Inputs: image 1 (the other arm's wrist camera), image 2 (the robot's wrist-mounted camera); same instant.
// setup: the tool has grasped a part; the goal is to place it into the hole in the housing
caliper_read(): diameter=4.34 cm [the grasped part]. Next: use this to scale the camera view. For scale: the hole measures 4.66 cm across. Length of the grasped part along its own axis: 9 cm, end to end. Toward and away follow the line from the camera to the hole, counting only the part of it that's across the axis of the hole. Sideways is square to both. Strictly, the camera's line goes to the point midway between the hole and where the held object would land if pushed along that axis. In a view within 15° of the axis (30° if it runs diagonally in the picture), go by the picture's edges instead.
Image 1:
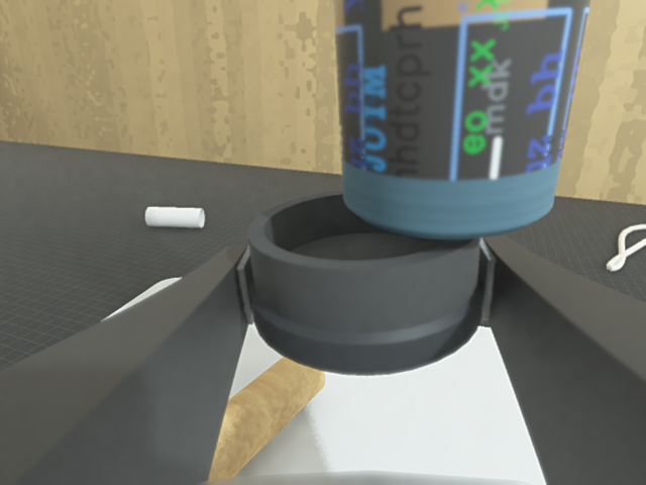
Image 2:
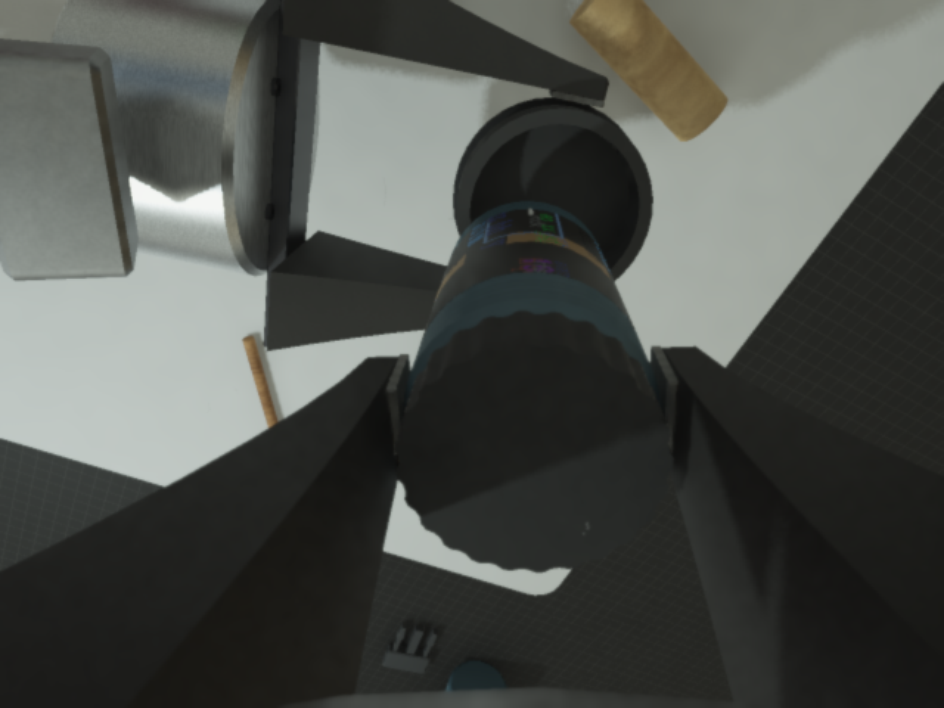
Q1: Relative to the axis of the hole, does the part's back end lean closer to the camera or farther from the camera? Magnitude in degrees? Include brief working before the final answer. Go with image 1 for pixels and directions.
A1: If it were straight, the part would be seen about 73° from end-on
It's seen about 69° from end-on
Its back end leans 73 - 69 = 4° closer to the camera, so its leading end points farther from the camera
=> 4 deg closer

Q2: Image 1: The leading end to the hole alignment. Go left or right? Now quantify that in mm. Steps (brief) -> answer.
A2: Leading end at [441, 200], hole at [361, 219]
Gap along the axis ≈ 5.1 mm
Pushed straight in, it lands at [440, 222]
Its miss has a component of 79.7 px right
Scale that way ≈ 4.37 px/mm
Offset = 79.7 / 4.37 = 18.2 mm
=> 18.2 mm left
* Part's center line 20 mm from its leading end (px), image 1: [447, 106]
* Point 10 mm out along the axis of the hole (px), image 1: [359, 178]
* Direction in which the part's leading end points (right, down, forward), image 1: [0.07, 0.90, 0.44]
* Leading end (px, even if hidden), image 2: [525, 277]
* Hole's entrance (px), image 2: [554, 213]
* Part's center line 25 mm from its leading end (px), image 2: [526, 310]
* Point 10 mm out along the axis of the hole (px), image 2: [558, 222]
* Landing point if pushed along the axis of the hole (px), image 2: [524, 272]

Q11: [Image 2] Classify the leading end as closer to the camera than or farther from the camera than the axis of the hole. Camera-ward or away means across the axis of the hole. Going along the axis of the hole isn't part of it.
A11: Farther

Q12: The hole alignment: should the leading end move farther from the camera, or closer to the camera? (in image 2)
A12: Closer
